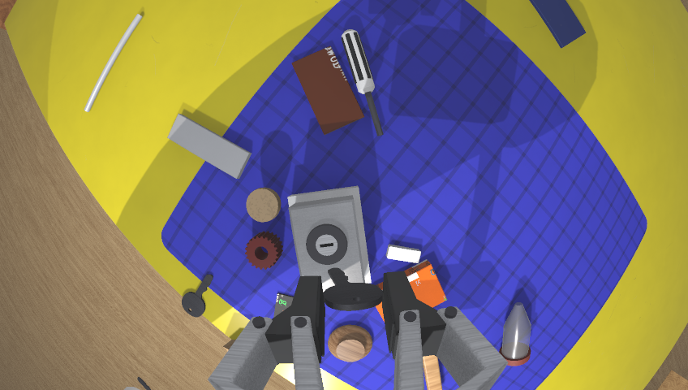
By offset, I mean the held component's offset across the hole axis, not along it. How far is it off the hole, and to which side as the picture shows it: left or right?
7 mm to the right
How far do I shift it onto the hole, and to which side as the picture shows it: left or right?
7 mm to the left
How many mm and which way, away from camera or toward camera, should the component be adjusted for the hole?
4 mm toward the camera.
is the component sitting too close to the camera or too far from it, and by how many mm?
too far from the camera, 4 mm
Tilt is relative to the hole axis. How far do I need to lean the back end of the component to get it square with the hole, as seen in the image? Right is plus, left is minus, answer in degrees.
-12°
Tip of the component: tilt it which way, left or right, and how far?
12° to the right
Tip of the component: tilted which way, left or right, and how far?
12° to the left
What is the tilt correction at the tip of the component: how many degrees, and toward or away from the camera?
4° toward the camera
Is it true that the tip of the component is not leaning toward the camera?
Yes
